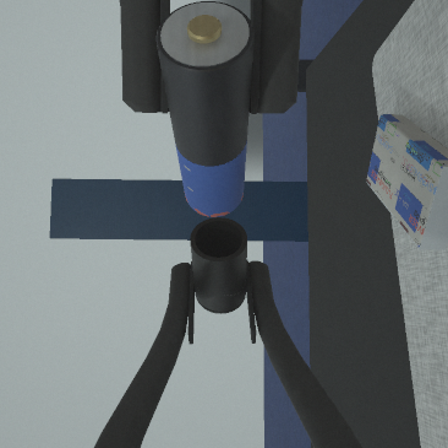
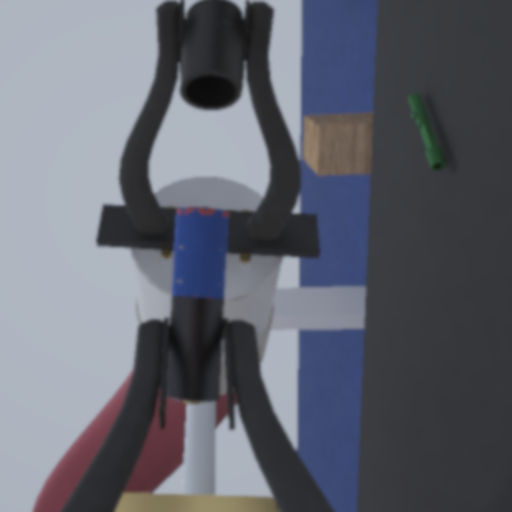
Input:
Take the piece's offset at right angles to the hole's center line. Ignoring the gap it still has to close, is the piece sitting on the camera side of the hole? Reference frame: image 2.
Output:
No
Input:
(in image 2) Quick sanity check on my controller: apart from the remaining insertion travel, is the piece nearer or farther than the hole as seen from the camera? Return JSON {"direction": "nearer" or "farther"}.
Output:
{"direction": "farther"}
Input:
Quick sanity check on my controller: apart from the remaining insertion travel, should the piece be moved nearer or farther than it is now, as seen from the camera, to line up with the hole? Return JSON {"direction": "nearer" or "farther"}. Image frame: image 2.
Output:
{"direction": "nearer"}
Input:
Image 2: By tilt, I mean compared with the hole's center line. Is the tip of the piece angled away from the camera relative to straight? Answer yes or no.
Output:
no
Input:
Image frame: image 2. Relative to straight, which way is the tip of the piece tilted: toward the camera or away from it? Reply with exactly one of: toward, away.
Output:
toward
